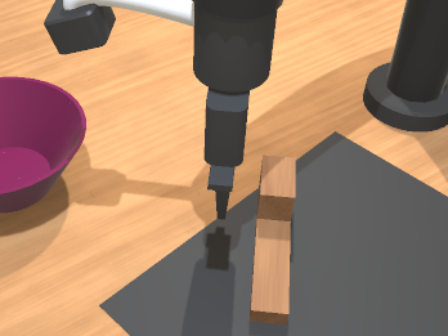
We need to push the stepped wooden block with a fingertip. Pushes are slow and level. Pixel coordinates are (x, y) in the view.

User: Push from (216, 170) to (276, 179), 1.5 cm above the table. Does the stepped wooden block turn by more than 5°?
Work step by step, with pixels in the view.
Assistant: In the view, it goes mostly right.
The center of mass is at (273, 222).
The push's line passes above the center of mass.
Pushing right, above the center of mass, turns it clockwise.
Answer: Yes.
